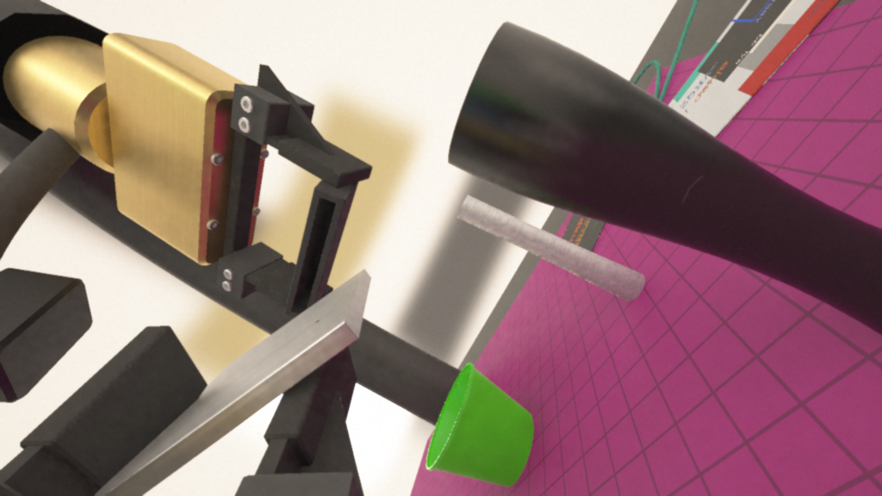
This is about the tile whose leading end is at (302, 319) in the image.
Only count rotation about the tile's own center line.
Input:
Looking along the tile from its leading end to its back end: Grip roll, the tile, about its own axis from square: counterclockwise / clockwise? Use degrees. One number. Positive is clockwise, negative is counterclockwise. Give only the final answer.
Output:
32.6
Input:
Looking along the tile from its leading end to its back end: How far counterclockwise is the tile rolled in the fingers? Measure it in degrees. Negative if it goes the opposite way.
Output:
-32.6
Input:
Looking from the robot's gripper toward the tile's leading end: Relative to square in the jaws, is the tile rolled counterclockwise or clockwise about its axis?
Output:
Counterclockwise
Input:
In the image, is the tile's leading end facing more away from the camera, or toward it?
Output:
Away
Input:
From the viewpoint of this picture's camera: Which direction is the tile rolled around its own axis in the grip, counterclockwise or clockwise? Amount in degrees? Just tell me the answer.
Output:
Counterclockwise, 32.6°
